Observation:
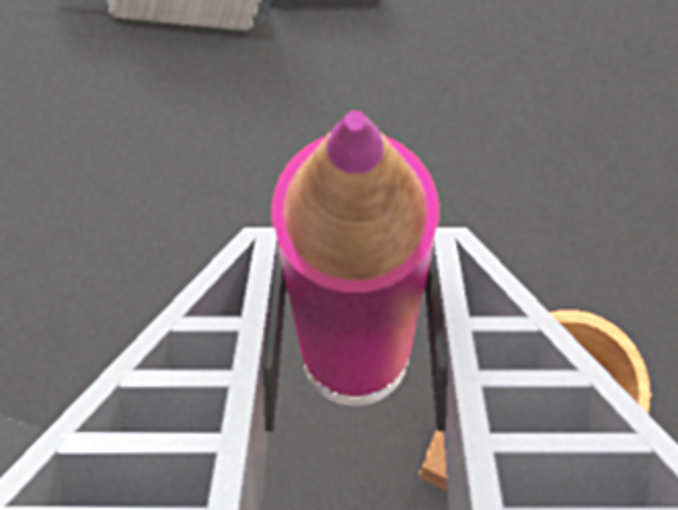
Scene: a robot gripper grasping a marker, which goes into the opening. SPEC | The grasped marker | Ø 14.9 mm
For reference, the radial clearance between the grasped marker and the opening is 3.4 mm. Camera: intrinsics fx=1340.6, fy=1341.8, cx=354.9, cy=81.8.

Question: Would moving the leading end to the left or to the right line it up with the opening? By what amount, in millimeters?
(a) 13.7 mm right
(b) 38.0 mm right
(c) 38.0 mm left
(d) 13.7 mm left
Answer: b
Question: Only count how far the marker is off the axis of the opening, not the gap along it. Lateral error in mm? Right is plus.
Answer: -38.0 mm
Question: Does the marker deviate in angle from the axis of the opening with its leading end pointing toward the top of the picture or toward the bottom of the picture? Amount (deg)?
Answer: 0 degrees
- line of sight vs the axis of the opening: 15 degrees
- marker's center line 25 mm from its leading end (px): [355, 316]
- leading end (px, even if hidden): [355, 352]
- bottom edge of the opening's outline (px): [578, 455]
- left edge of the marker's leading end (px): [309, 352]
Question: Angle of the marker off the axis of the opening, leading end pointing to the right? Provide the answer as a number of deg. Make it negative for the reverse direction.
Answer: 3
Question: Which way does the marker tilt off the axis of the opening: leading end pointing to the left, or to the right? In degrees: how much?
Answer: 3 degrees right
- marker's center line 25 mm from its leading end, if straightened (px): [367, 316]
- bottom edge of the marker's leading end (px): [355, 399]
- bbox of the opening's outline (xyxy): [508, 321, 639, 455]
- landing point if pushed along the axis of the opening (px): [343, 388]
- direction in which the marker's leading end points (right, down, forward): [0.00, 0.36, 0.93]
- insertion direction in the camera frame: [-0.06, 0.37, 0.93]
